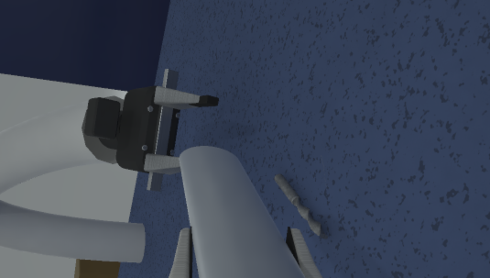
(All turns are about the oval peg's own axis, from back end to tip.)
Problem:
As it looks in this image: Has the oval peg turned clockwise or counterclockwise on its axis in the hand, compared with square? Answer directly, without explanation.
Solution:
clockwise
